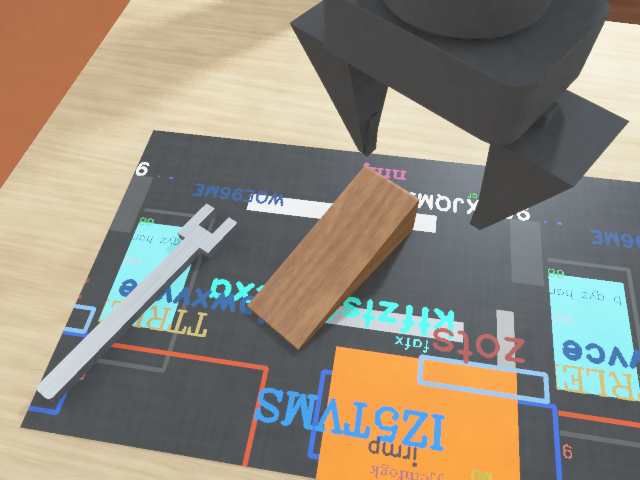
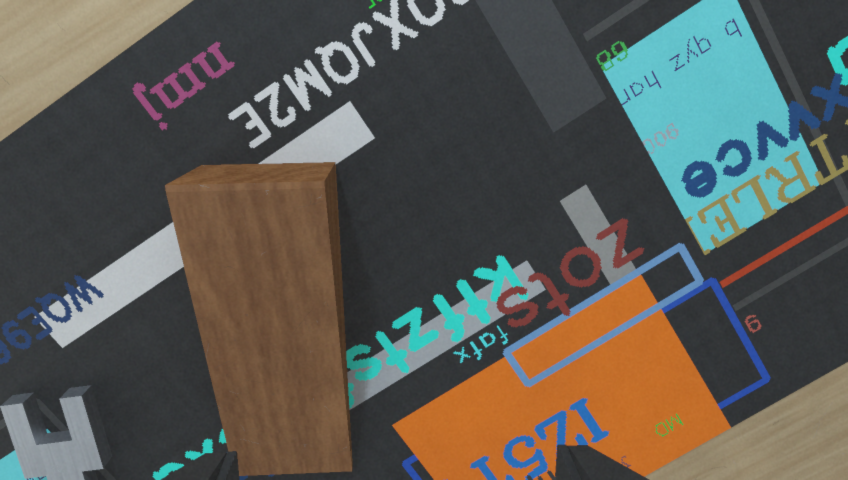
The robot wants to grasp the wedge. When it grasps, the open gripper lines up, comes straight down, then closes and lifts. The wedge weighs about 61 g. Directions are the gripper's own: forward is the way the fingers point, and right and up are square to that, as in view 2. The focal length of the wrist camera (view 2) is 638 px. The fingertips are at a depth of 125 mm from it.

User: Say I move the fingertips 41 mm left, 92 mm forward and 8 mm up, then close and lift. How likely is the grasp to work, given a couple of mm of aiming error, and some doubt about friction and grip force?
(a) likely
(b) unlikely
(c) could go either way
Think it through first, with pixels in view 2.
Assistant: Open fingertips: (175, 273) and (366, 271)
Their height above the table: 15 mm
Way in: clear.
The fingers overlap it by 12 mm from their tips.
Width at the pads: 44 mm
Once gripped, the pads press on it head-on.
Weight: about 61 g
Center of mass: (272, 295), 9 mm horizontally from the middle of where it's gripped
The pads can hold that.
Answer: a
